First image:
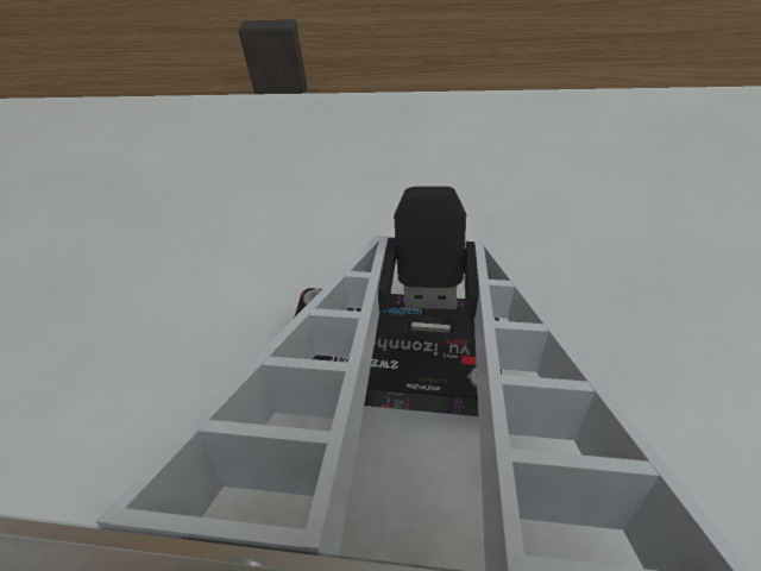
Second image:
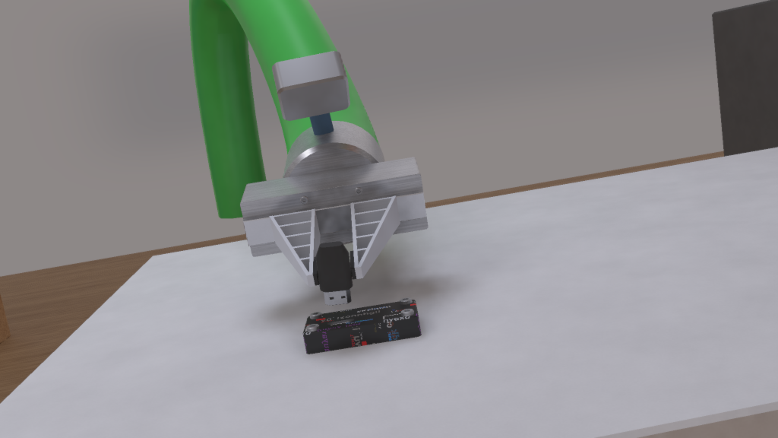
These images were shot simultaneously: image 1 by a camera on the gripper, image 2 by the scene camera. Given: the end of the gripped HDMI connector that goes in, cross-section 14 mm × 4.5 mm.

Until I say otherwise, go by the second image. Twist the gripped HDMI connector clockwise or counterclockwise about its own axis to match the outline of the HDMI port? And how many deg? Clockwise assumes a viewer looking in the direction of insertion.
Clockwise, 0.4°
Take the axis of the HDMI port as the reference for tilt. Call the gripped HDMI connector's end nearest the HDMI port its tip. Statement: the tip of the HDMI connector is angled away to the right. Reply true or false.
false
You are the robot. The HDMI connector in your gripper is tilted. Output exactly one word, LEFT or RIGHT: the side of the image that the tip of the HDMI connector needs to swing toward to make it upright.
RIGHT
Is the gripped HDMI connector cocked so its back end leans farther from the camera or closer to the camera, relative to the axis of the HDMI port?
Closer
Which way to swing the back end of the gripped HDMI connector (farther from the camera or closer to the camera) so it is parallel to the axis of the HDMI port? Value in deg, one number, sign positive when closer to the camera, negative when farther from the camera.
-12.8
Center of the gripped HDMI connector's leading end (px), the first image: (430, 303)
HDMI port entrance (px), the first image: (431, 324)
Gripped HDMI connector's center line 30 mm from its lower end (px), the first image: (429, 208)
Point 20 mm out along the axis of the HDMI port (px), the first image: (434, 281)
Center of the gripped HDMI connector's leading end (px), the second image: (338, 302)
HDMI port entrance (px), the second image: (340, 322)
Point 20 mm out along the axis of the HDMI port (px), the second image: (334, 286)
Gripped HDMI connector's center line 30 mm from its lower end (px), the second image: (331, 251)
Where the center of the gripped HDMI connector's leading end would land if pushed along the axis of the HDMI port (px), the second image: (341, 321)
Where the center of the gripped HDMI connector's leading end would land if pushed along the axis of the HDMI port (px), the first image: (429, 325)
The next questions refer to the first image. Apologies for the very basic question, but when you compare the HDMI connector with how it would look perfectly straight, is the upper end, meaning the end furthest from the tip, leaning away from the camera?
Yes
